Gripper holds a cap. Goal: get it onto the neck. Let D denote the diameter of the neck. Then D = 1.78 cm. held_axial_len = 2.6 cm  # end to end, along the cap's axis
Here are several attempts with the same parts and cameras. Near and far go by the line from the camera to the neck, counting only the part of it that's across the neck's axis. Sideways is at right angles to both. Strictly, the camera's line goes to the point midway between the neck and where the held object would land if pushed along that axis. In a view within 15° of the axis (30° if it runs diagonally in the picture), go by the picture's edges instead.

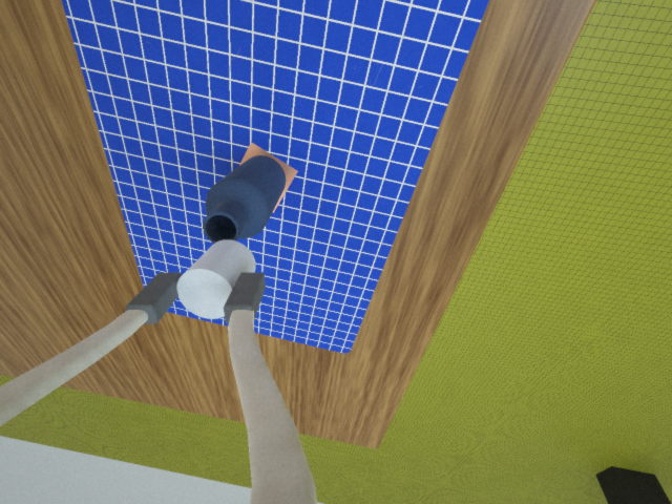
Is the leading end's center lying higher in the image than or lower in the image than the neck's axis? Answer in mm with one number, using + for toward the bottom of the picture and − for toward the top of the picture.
+8.5
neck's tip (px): [221, 229]

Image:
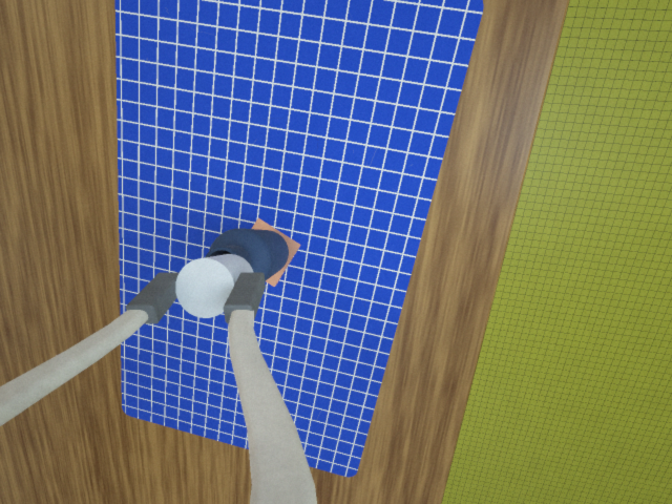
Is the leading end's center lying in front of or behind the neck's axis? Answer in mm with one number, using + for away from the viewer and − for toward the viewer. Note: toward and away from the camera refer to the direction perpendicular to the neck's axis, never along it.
-4.5
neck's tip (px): [221, 265]

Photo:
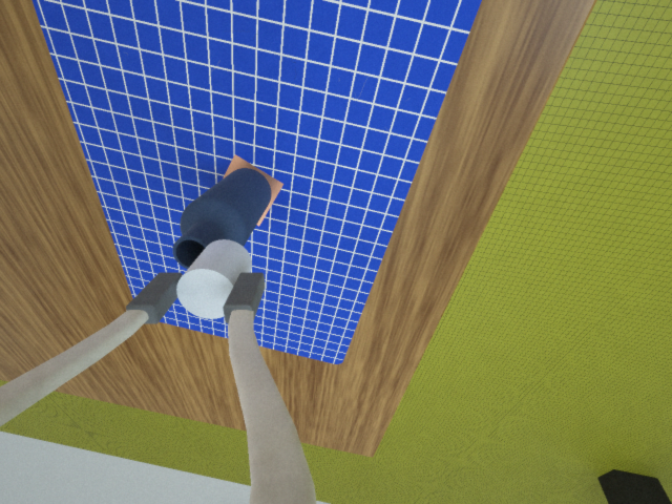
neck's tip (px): [191, 254]

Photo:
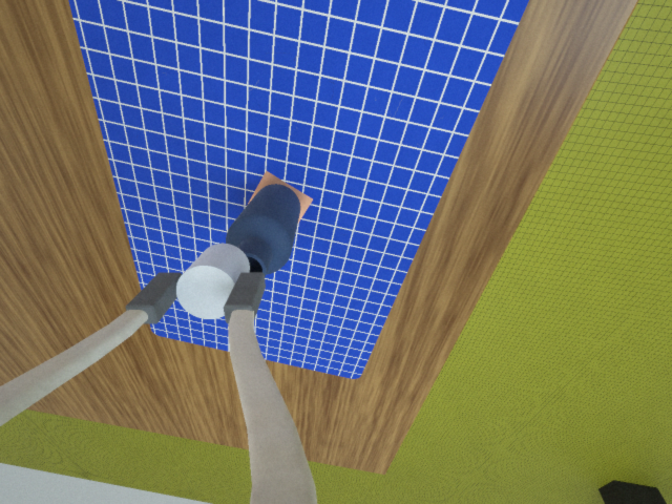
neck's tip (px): [246, 270]

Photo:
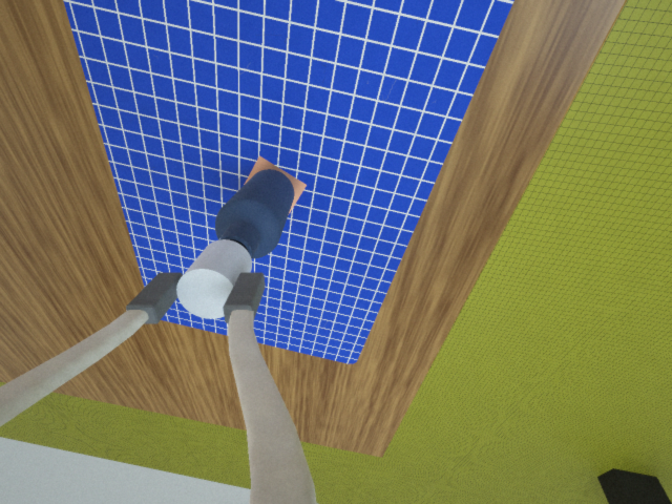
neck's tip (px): [233, 253]

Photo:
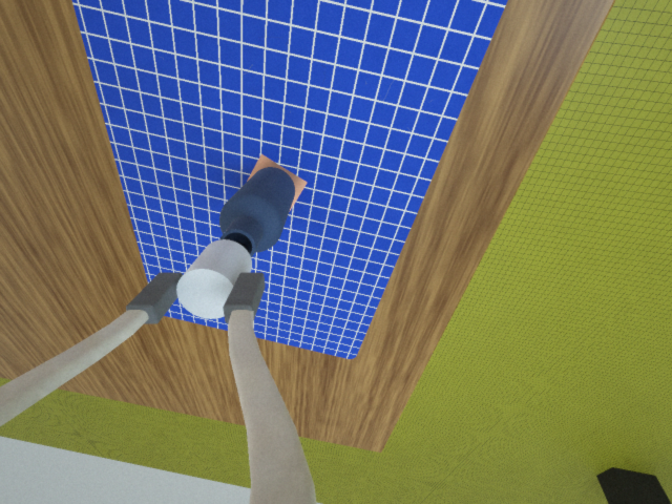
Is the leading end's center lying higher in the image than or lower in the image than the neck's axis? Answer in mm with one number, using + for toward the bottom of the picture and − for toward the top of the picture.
0.0
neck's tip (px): [237, 246]

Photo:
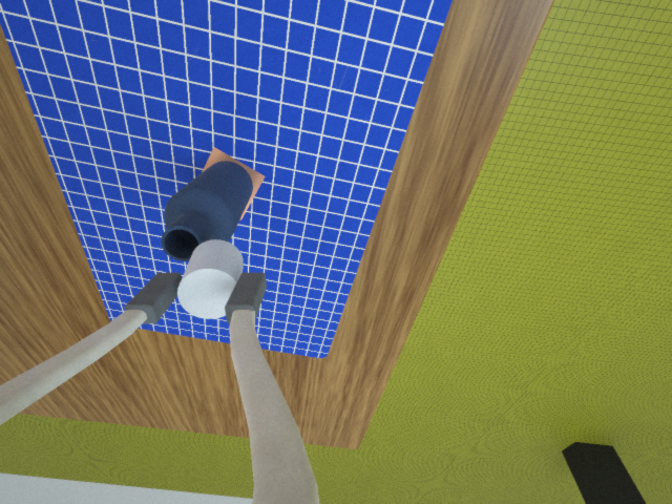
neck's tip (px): [181, 244]

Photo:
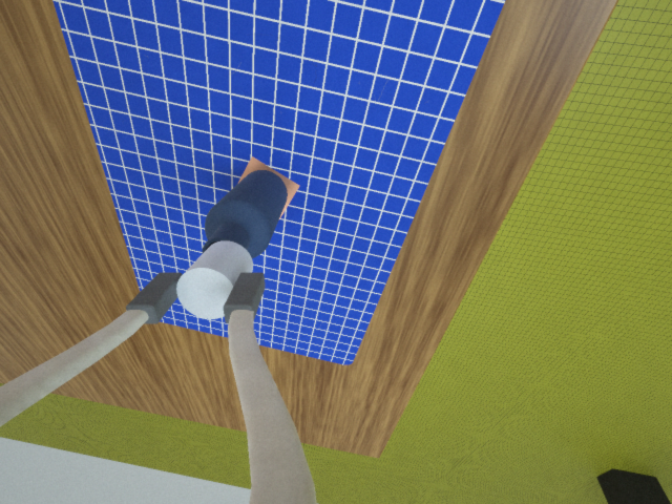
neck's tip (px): [221, 255]
